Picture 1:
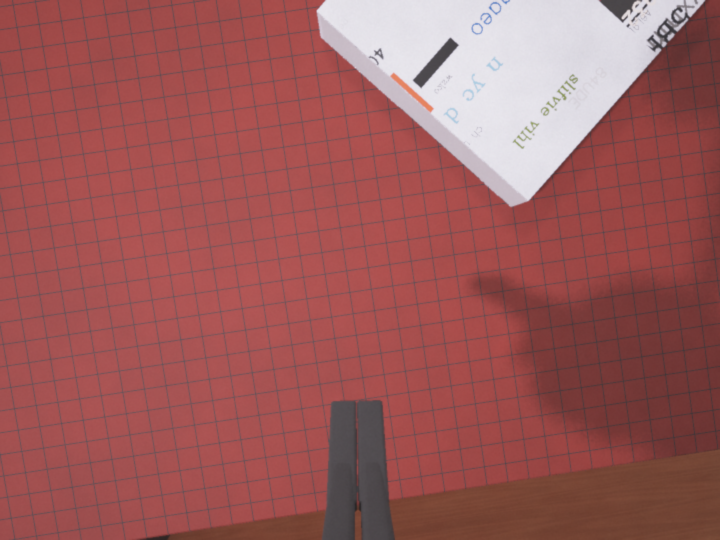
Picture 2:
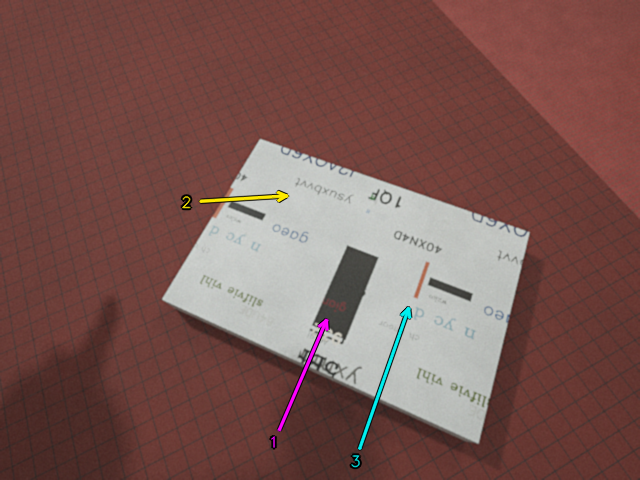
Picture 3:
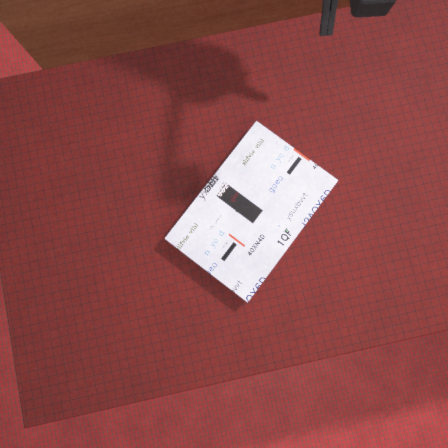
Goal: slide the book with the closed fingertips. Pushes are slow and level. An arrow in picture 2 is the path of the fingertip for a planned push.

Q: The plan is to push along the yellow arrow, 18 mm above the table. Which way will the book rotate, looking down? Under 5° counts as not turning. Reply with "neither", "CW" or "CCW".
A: CW
